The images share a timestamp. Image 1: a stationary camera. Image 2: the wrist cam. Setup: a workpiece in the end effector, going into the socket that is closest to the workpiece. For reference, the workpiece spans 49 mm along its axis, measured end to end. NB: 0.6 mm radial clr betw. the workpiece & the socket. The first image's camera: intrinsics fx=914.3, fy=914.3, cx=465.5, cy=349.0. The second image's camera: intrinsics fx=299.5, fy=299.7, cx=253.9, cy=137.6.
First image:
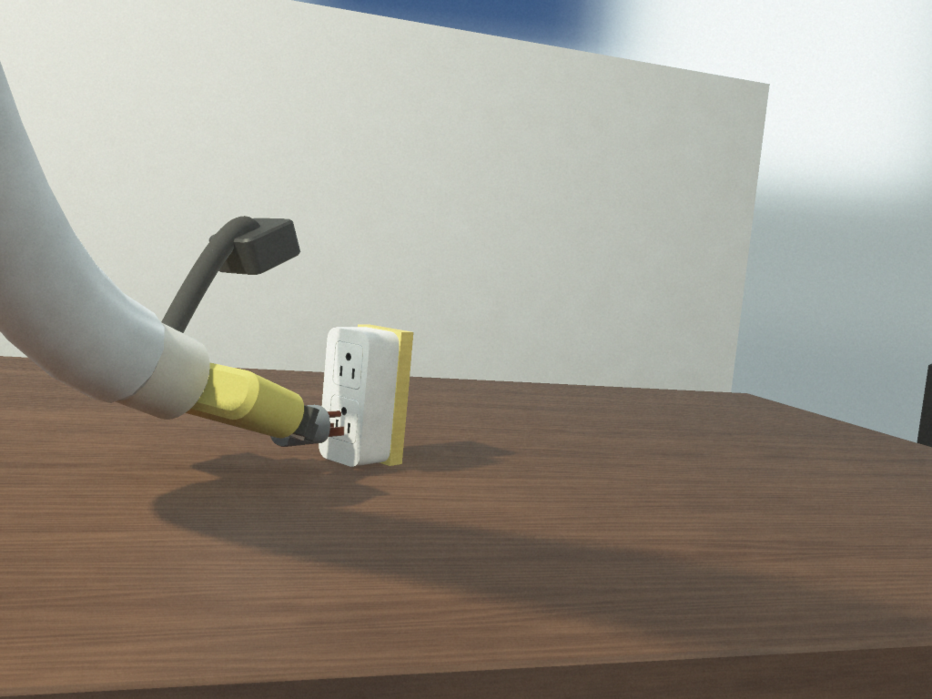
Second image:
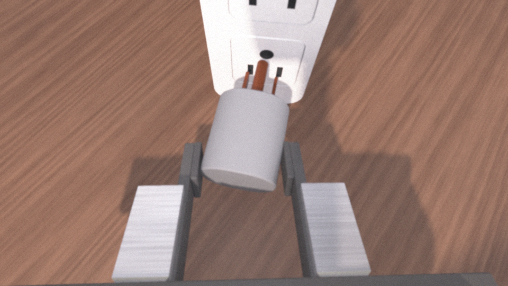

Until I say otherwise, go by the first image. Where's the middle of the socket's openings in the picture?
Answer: [343, 419]

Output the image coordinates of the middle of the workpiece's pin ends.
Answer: [339, 421]

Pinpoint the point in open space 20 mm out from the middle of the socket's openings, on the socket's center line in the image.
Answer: [321, 421]

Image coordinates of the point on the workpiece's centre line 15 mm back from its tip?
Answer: [321, 423]

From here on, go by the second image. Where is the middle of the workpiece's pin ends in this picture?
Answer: [262, 71]

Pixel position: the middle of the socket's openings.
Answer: [265, 63]

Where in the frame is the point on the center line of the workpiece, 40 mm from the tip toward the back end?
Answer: [242, 158]

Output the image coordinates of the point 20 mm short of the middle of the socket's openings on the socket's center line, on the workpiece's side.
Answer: [262, 104]

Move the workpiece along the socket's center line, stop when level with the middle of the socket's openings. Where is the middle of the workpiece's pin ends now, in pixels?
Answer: [262, 66]

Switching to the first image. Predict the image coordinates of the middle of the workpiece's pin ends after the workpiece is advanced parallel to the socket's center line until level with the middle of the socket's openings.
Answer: [342, 421]

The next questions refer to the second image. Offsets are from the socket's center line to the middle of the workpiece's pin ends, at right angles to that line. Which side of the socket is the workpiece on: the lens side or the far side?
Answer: the far side

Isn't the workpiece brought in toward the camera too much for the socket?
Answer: No

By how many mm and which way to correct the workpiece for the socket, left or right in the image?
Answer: 1.1 mm right

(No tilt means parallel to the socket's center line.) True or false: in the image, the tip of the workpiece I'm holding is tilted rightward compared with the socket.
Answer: True

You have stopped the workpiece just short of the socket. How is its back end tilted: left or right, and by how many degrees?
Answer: Left, 6.5°

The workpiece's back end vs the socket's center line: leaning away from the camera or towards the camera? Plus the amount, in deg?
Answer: away, 0.9°
